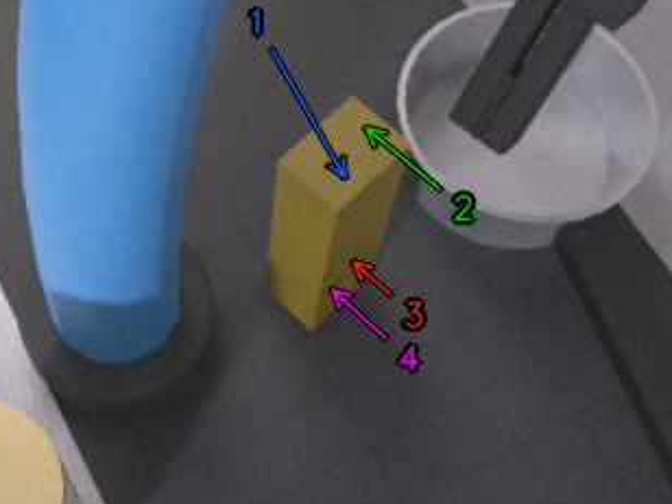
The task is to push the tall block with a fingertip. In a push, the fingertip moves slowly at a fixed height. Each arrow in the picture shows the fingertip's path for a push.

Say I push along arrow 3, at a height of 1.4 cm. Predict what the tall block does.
It slides, and turns counterclockwise by about 35° (seen from above).
